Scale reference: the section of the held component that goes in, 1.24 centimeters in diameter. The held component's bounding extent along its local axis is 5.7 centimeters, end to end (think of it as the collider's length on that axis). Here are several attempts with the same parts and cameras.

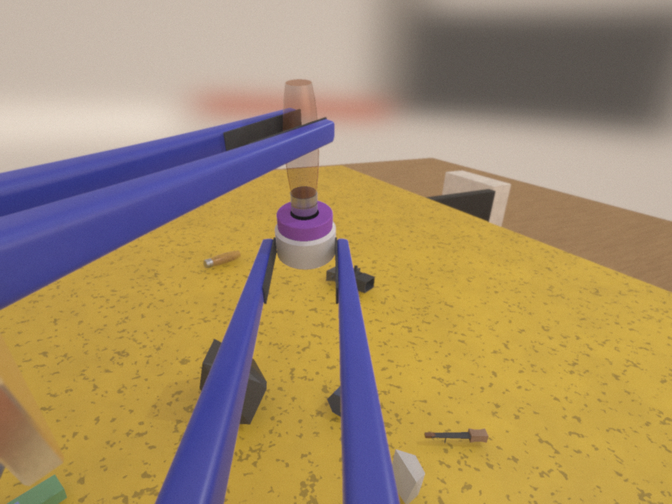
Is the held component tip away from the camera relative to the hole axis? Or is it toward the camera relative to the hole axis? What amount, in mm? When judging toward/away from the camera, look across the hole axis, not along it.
0.0 mm

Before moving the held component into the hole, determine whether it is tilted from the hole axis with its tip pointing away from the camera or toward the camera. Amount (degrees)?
0°

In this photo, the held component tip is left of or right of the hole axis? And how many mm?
0.0 mm

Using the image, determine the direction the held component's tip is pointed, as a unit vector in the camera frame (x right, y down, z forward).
[0.00, 0.80, 0.60]

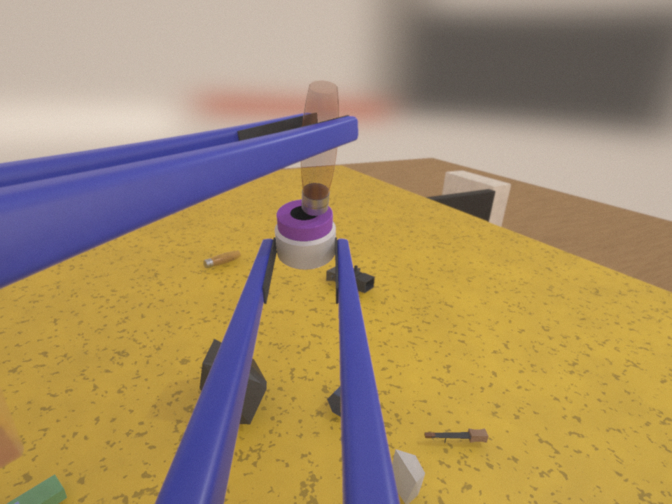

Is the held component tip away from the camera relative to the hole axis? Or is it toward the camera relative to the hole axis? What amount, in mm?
toward, 2.0 mm

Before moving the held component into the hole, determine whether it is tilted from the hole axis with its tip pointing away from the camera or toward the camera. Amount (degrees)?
away, 11°

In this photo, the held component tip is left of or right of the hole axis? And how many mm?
right, 4.8 mm

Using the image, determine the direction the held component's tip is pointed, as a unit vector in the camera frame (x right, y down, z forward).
[-0.08, 0.67, 0.73]

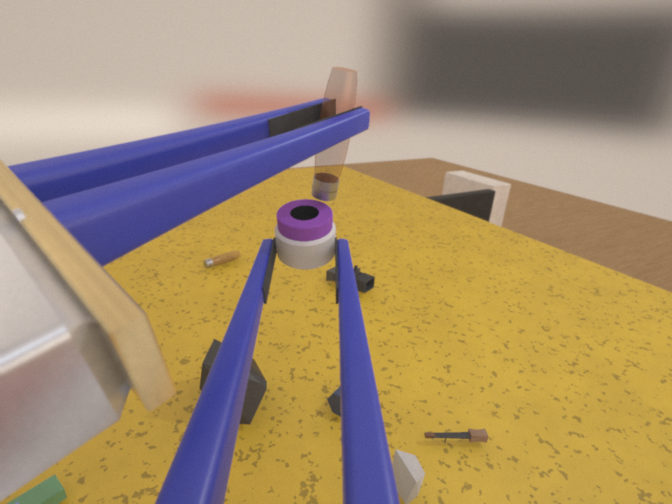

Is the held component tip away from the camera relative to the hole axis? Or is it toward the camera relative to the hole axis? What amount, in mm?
away, 8.8 mm

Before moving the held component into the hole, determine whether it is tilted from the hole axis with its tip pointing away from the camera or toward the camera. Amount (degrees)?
toward, 4°

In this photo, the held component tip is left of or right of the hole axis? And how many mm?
right, 9.3 mm

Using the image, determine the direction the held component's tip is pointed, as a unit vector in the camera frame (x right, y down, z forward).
[-0.16, 0.84, 0.53]

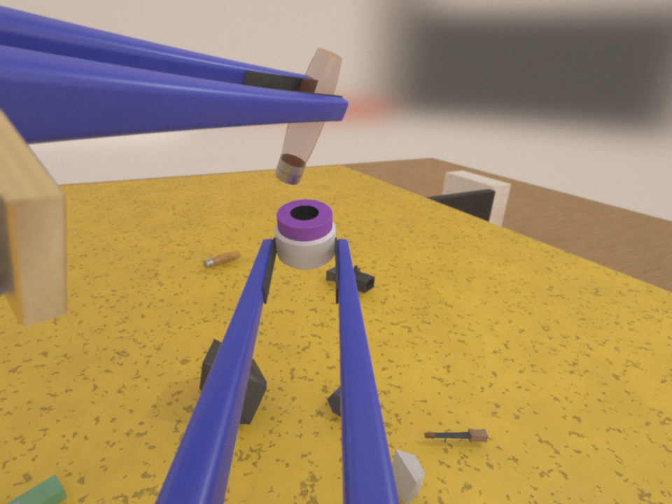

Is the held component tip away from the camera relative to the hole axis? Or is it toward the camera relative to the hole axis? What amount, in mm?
away, 10.2 mm

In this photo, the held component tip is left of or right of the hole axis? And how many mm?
left, 7.1 mm

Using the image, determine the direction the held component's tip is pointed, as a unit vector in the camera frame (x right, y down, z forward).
[-0.35, 0.76, 0.54]

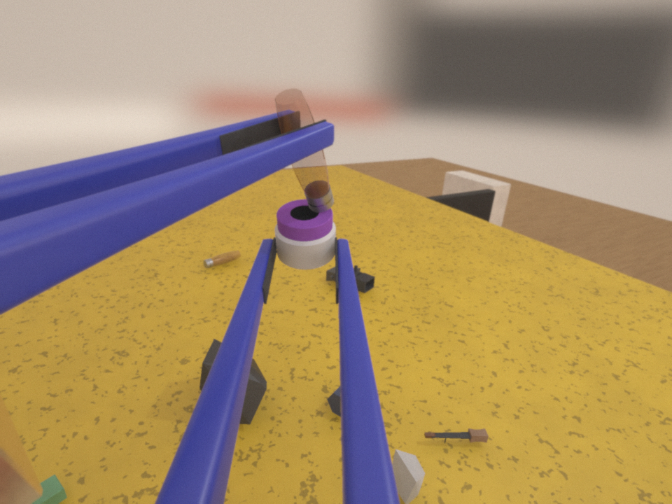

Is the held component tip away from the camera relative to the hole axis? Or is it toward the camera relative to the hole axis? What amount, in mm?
away, 4.6 mm

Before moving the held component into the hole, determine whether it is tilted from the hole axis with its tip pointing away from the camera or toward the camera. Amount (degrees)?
away, 15°

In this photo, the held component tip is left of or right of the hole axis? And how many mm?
right, 8.1 mm

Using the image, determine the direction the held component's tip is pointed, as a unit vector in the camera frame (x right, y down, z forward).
[0.20, 0.60, 0.78]

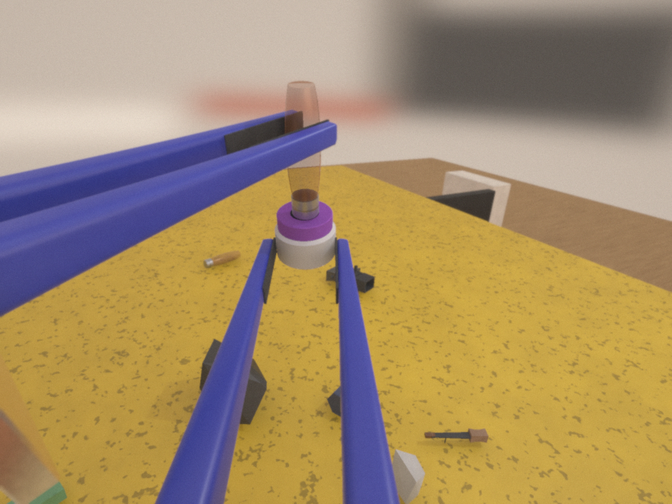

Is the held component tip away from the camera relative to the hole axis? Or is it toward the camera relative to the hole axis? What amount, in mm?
toward, 2.7 mm

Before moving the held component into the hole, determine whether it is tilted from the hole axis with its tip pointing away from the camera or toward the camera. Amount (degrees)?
away, 1°

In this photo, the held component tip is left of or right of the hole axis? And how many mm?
right, 0.4 mm

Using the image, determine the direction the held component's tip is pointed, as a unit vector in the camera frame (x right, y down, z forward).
[-0.01, 0.79, 0.61]

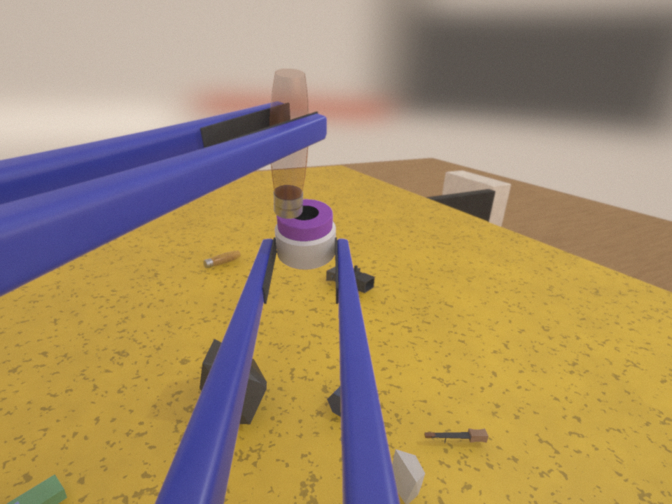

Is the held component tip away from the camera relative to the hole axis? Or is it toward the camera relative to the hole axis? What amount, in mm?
toward, 12.3 mm

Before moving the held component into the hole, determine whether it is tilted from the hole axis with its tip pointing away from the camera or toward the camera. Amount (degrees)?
away, 4°

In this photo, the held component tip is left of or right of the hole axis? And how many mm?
left, 7.4 mm

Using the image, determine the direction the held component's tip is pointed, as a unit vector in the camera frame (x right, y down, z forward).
[-0.08, 0.76, 0.64]
